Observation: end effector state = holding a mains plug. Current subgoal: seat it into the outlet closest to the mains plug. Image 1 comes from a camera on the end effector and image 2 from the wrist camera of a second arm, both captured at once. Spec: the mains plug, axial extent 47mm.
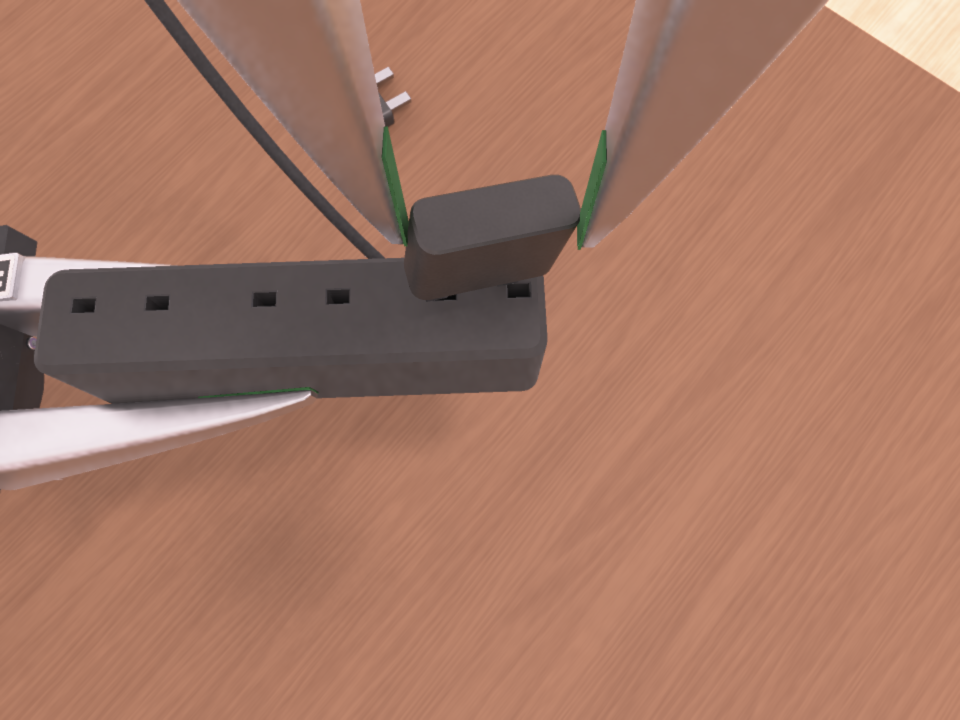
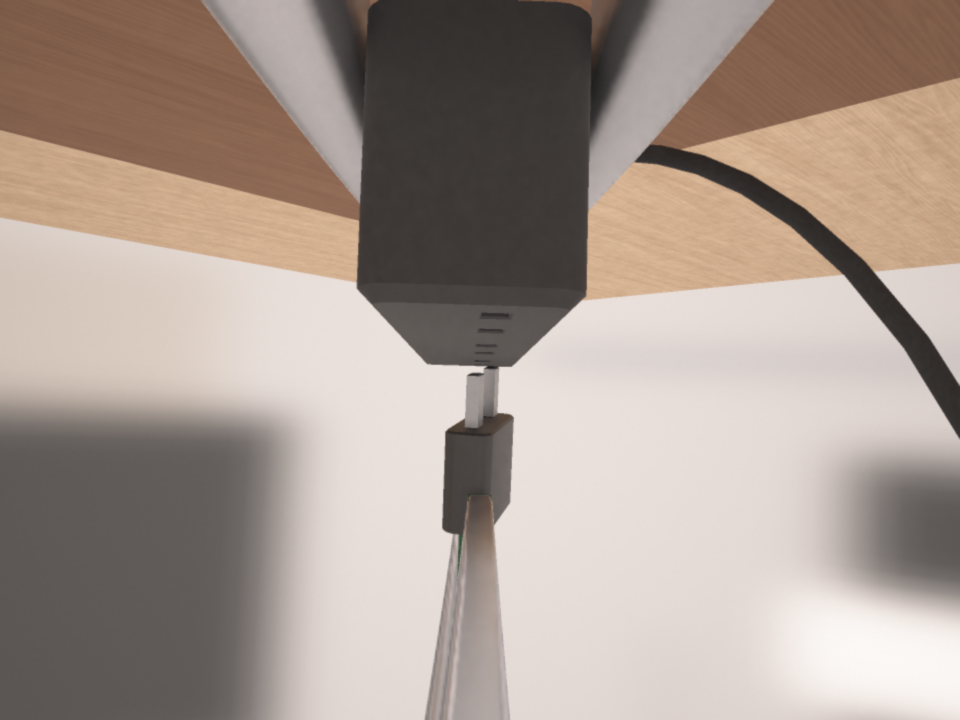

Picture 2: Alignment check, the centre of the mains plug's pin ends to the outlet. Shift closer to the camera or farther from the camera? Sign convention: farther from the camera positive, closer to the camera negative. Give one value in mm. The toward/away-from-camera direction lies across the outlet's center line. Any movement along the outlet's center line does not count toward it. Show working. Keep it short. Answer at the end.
Picture 2: tip at (483, 370), outlet at (481, 363)
Picture 1: tip at (470, 286), outlet at (481, 291)
Let g be the gap along the axis, d the offset away from picture 2's camera, and s the offset to the right in picture 2
s ≈ 0.8 mm
In picture 2 it looks 2.1 mm out along the axis: 1.0 g + 0.06 d = 2.1
In picture 1 it looks -3.3 mm across the axis (right is positive): 1.0 d - 0.04 s = -3.3
Solving: g = 2.3 mm, d = -3.3 mm
Answer: 3.3

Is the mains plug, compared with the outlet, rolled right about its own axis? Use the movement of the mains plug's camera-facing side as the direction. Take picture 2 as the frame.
no

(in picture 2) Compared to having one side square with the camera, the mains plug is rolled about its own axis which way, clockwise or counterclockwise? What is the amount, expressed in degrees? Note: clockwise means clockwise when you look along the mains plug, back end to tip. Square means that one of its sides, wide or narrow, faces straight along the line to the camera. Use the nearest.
counterclockwise, 13°

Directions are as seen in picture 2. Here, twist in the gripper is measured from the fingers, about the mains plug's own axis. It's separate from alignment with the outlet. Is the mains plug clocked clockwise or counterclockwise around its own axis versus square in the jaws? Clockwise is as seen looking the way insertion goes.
counterclockwise

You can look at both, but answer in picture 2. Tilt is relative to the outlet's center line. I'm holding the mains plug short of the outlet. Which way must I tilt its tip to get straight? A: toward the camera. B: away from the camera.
B

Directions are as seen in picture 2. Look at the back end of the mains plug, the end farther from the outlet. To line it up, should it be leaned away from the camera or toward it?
Toward it

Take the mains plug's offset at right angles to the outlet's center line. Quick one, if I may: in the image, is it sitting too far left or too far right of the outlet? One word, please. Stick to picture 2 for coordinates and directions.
right

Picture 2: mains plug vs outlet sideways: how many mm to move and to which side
0.8 mm, left
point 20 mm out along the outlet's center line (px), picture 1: (481, 264)
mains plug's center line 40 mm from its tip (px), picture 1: (493, 225)
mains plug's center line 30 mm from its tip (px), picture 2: (480, 463)
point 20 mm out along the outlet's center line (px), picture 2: (479, 426)
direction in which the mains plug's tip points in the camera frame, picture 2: [0.04, -1.00, -0.09]
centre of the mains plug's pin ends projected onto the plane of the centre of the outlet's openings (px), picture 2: (484, 362)
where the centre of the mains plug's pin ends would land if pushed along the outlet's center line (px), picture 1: (470, 289)
